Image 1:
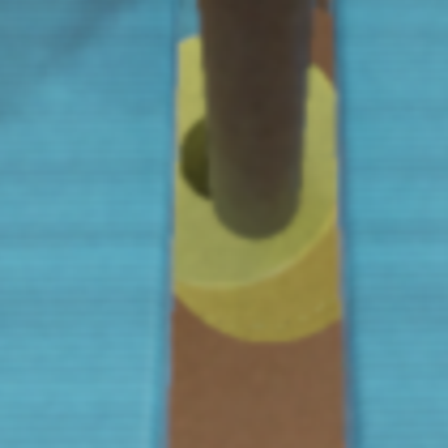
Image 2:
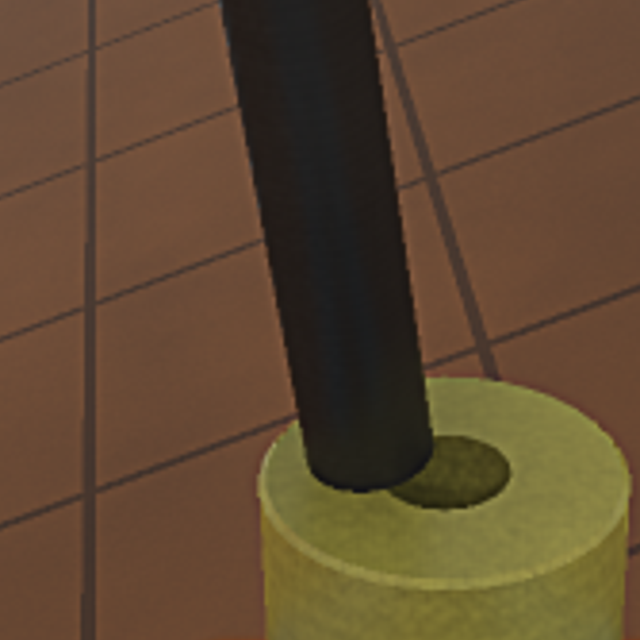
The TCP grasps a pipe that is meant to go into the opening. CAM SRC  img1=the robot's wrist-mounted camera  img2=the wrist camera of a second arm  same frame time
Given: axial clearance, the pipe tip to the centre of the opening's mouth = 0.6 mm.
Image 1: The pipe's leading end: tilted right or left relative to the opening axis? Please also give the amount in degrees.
8° left
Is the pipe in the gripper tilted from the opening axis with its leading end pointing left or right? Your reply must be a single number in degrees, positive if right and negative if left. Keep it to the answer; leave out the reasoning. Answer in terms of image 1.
-8
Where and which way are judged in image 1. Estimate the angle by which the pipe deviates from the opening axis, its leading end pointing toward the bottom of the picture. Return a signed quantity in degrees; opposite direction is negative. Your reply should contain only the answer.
+1
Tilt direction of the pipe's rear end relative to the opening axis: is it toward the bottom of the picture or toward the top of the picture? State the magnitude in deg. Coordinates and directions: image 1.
1° up
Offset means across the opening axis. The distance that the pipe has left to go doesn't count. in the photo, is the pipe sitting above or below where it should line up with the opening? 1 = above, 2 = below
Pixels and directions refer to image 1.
2
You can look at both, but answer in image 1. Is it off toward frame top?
No
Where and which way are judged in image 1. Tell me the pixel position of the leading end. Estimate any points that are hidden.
(256, 194)
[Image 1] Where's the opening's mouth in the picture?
(223, 156)
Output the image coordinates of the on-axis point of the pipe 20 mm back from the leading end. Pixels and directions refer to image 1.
(256, 132)
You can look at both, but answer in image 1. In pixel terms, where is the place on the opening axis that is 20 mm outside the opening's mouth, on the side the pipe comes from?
(180, 96)
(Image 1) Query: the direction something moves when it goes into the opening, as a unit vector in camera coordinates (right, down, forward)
[0.11, 0.42, 0.90]
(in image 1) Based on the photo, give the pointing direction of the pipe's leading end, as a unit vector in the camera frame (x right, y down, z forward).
[-0.03, 0.44, 0.90]
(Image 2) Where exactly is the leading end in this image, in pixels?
(370, 450)
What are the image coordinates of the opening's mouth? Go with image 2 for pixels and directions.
(444, 471)
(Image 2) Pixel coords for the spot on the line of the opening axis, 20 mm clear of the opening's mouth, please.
(444, 138)
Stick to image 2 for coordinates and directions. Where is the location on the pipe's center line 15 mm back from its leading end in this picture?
(331, 222)
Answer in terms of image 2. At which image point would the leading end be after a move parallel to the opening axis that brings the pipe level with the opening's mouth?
(370, 460)
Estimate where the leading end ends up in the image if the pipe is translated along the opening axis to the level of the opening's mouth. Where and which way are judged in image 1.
(257, 196)
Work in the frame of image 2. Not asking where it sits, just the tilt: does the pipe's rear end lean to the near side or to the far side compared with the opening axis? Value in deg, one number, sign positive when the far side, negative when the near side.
-5
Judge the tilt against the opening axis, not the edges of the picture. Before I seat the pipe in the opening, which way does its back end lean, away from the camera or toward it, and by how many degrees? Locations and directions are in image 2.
Toward the camera, by 5 degrees.
